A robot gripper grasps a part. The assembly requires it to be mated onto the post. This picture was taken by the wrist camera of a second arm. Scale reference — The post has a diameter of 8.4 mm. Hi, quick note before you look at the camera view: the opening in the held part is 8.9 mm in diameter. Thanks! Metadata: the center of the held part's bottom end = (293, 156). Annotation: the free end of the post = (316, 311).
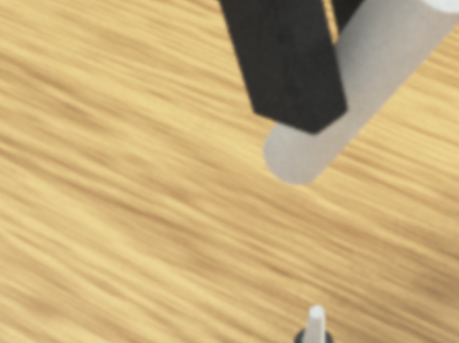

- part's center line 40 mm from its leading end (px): (399, 25)
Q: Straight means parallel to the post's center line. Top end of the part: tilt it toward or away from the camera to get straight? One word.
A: away
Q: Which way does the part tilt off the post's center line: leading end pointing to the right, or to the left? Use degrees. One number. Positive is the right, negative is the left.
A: -19
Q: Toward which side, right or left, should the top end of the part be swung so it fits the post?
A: left
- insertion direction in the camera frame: [0.00, 0.55, 0.84]
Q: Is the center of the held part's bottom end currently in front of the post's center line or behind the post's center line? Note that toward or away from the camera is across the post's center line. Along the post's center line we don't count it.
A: behind
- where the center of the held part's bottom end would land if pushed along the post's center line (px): (289, 228)
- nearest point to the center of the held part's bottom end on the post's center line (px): (323, 243)
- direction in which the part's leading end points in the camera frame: [-0.31, 0.25, 0.92]
